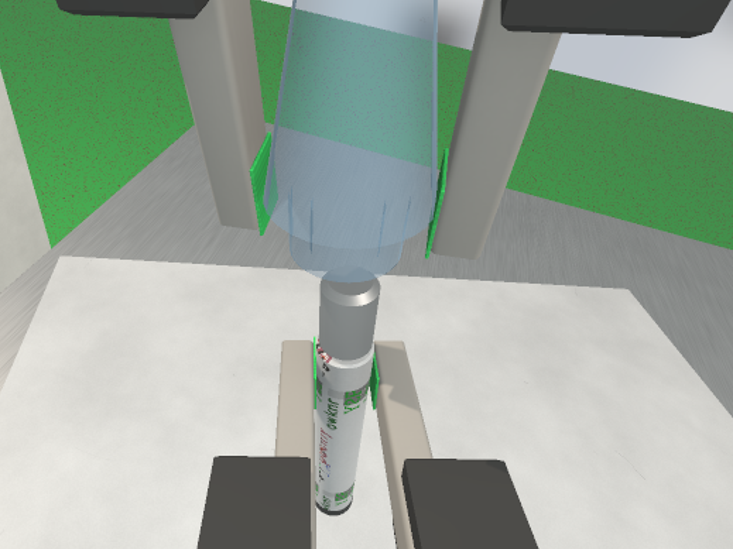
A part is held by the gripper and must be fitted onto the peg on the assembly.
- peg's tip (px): (350, 279)
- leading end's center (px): (344, 246)
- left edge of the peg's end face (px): (327, 278)
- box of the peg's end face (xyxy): [327, 265, 373, 295]
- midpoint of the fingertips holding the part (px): (346, 226)
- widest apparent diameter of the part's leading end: 112 px
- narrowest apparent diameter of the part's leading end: 68 px
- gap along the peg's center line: 11 mm
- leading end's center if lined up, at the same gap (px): (353, 240)
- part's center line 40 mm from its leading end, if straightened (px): (360, 18)
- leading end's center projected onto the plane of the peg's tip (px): (342, 286)
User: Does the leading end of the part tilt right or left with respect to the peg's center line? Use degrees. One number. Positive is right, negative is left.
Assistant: 0
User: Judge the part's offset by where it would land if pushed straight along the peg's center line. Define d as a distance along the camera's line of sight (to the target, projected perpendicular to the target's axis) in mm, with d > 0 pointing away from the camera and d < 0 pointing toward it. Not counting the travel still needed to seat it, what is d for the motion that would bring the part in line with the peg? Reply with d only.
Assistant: 2
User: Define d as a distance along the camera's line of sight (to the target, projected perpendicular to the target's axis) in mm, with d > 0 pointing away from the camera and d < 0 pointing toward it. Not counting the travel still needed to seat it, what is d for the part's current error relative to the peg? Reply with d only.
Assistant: -2
